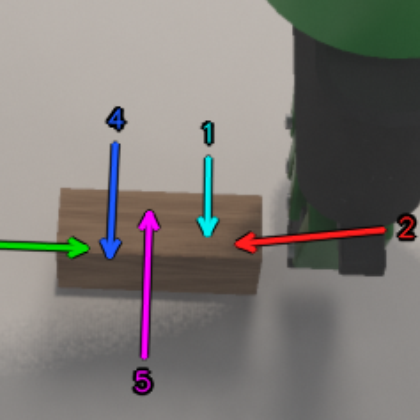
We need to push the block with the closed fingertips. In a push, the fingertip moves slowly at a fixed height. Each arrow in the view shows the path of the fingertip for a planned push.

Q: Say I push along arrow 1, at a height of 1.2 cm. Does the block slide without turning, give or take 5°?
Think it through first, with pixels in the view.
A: The push goes from (208, 158) to (207, 233).
In the view, it goes mostly down.
The center of mass is at (158, 241).
The push's line passes right of the center of mass.
Pushing down, right of the center of mass, turns it clockwise.
Answer: No.
